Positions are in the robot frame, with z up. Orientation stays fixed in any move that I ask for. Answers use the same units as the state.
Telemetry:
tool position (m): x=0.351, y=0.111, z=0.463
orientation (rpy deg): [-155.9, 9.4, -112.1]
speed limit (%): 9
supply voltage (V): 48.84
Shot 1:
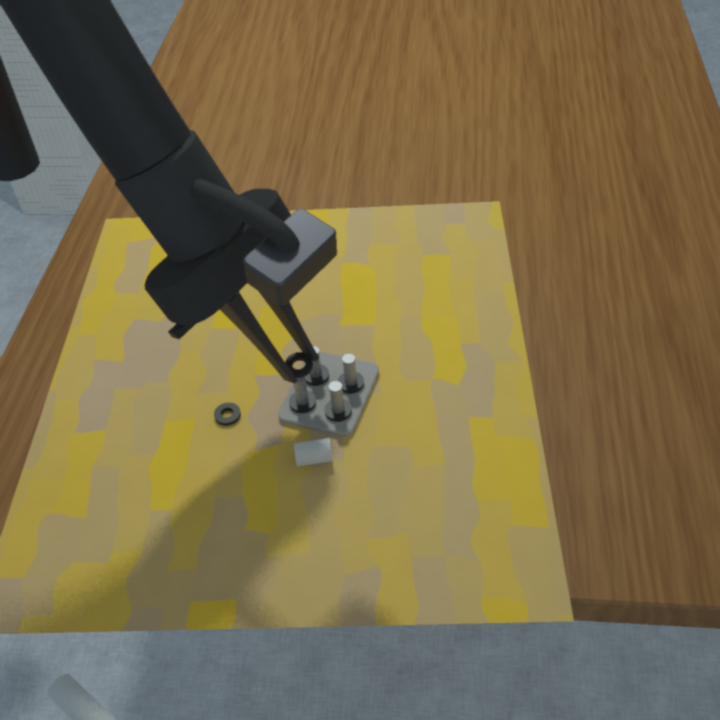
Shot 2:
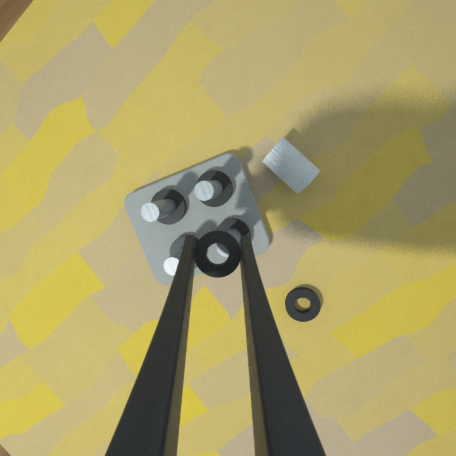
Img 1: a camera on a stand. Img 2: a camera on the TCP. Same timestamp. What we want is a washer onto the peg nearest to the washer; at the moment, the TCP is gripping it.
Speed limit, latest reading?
9%

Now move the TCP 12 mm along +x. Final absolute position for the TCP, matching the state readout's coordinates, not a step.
x=0.363, y=0.111, z=0.463

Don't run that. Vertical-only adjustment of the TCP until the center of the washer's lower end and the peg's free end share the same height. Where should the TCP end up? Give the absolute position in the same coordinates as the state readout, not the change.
x=0.351, y=0.111, z=0.452
